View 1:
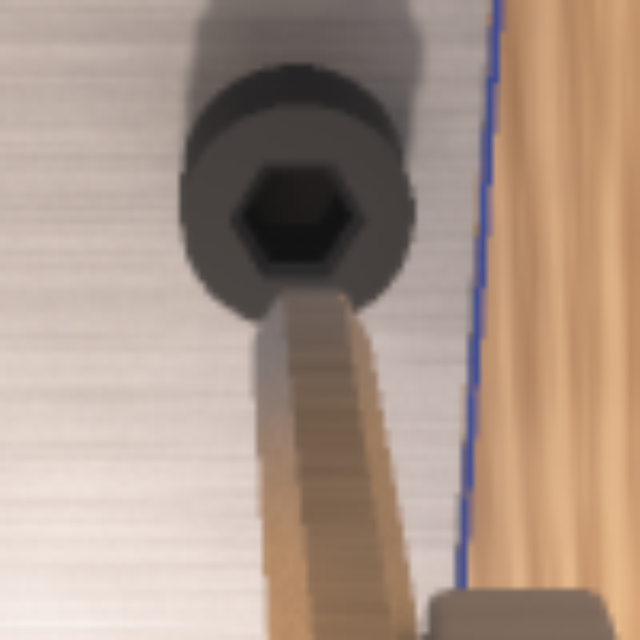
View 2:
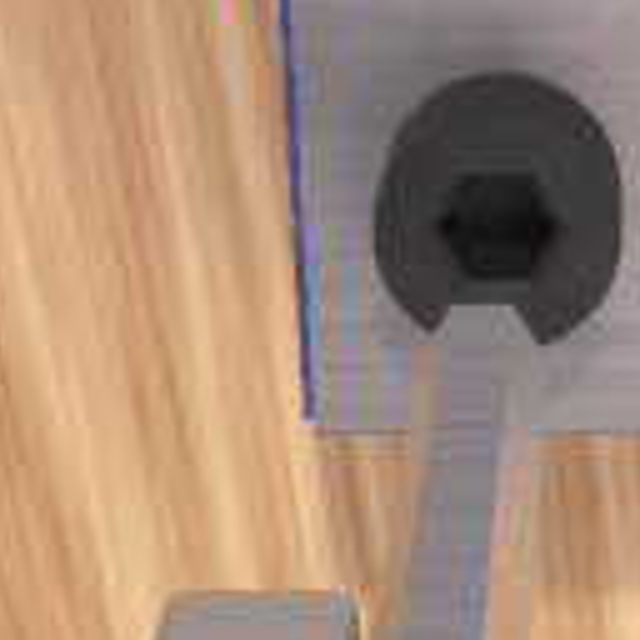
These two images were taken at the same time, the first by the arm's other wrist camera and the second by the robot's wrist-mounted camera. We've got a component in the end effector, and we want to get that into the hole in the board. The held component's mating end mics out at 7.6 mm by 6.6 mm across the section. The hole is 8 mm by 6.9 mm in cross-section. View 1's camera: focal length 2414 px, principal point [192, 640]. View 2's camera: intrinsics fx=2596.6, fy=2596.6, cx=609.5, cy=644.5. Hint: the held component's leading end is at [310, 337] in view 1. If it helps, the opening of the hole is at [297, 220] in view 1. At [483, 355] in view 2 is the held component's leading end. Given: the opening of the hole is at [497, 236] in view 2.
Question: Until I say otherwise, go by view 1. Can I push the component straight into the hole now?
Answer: Yes. It's lined up and straight, so push it straight in.
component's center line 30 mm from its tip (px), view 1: [334, 553]
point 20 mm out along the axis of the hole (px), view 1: [309, 324]
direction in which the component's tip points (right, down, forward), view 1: [0.00, -0.49, 0.87]
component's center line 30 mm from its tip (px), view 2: [457, 577]
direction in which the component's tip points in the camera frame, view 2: [0.00, -0.46, 0.89]
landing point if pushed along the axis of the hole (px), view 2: [497, 236]
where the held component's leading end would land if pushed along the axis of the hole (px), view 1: [297, 220]
